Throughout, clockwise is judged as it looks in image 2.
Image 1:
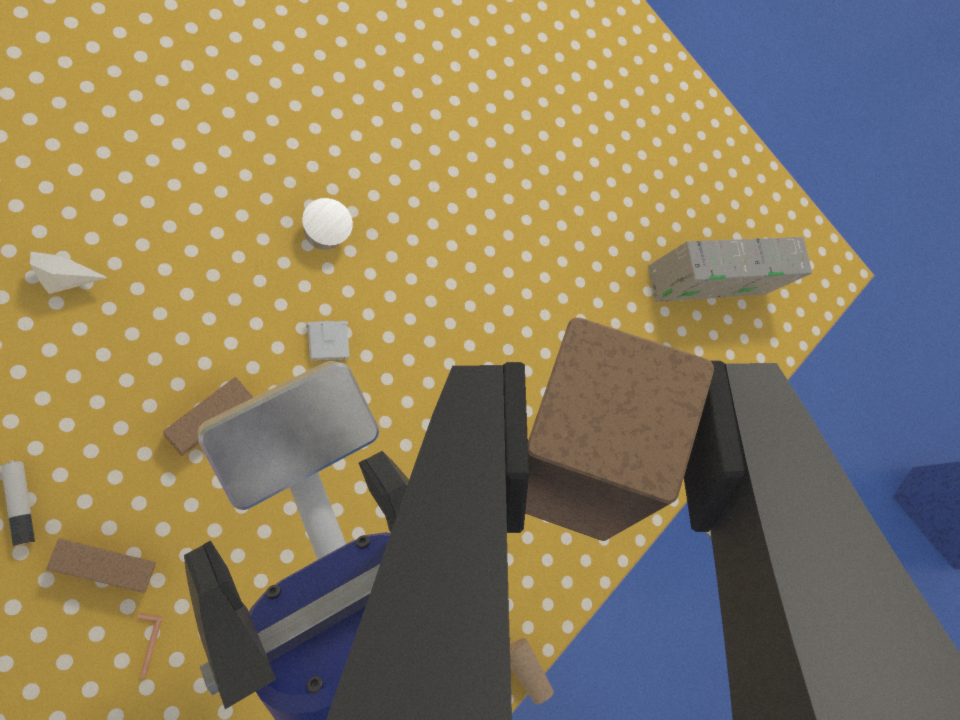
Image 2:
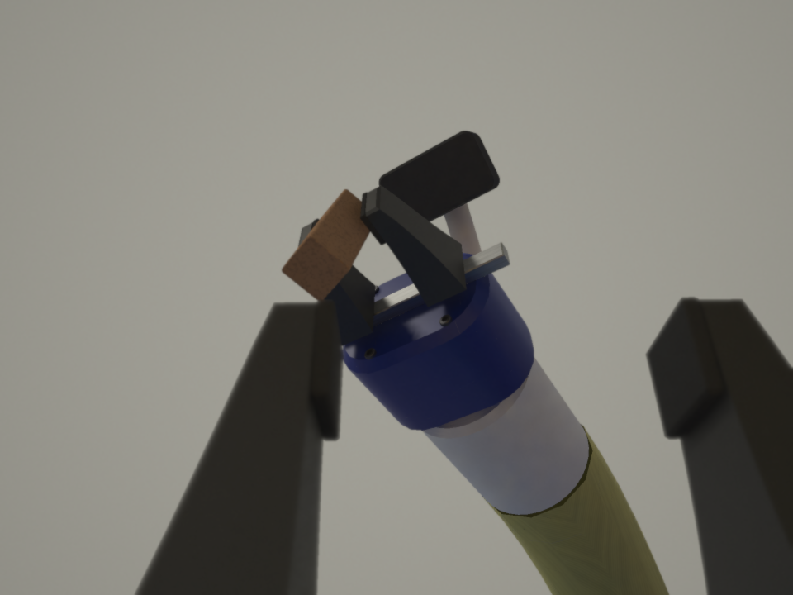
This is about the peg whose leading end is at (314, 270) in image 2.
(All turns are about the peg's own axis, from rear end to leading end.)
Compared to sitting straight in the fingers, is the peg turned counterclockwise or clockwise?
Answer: counterclockwise
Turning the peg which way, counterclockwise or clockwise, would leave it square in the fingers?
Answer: clockwise
